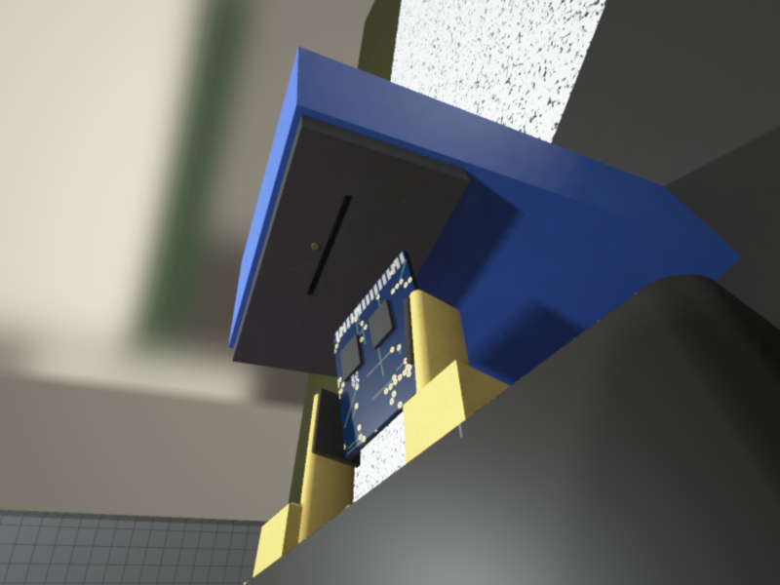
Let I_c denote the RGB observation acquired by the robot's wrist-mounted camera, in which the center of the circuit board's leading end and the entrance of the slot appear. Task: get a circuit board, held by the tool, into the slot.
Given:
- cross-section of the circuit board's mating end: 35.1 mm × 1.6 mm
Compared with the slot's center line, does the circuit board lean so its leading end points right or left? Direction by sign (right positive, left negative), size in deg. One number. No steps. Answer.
-1
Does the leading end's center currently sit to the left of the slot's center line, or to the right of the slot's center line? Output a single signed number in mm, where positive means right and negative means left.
9.6
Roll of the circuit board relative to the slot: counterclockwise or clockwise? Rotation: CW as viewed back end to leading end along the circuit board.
Clockwise
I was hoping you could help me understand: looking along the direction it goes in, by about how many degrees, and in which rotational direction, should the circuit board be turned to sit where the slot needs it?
12° counterclockwise
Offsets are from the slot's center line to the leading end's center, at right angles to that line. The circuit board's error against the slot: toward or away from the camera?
Away
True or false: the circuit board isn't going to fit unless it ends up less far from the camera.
True
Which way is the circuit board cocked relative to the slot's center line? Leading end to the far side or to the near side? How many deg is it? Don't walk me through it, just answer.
Near side, 1 degree
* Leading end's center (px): (368, 296)
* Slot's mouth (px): (328, 249)
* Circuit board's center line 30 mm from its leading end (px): (384, 386)
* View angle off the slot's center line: 37 degrees
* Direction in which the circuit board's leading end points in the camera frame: [-0.14, -0.68, 0.72]
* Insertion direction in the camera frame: [-0.12, -0.67, 0.74]
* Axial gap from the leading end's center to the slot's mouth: 11.8 mm
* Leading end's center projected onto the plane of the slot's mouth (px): (364, 268)
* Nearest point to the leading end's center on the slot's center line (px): (329, 276)
